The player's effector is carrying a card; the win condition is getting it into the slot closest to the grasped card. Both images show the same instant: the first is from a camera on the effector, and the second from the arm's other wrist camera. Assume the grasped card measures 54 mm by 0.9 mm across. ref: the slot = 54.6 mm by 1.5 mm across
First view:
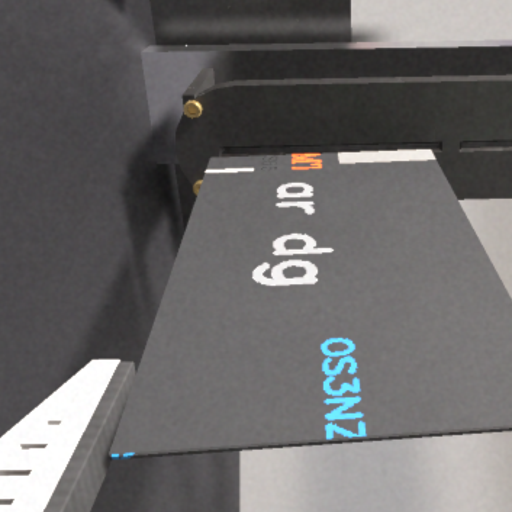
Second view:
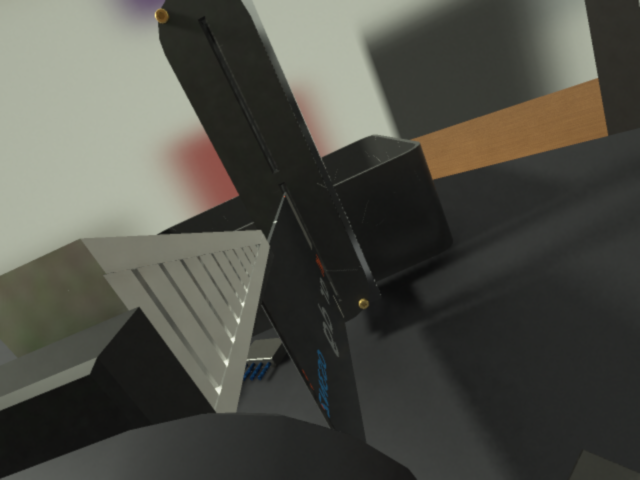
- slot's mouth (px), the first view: [331, 149]
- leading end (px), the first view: [321, 154]
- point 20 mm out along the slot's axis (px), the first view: [333, 181]
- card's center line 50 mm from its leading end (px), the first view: [332, 267]
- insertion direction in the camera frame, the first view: [-0.05, -0.39, 0.92]
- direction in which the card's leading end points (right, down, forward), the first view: [-0.08, -0.41, 0.91]
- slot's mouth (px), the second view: [311, 245]
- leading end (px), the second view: [314, 253]
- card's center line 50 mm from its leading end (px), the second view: [317, 313]
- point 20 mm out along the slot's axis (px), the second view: [311, 265]
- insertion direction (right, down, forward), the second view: [-0.03, -0.33, 0.94]
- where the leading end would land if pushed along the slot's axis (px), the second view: [314, 250]
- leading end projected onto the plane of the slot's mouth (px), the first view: [321, 150]
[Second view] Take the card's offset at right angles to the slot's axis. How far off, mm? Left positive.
-1 mm
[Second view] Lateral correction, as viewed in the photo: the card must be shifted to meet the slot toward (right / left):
Left
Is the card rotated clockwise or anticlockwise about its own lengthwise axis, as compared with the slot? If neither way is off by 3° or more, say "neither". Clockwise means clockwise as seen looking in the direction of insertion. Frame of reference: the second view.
neither
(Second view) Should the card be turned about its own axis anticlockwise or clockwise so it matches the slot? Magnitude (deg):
clockwise, 0.2°
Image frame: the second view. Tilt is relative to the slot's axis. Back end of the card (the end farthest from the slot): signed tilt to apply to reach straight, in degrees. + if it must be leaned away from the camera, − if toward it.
2.1°
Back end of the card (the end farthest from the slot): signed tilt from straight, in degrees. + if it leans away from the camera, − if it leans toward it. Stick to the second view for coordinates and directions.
-2.1°
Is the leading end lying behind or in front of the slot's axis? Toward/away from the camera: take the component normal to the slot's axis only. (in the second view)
behind
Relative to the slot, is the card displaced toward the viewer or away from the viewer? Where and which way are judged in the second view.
Away from the viewer
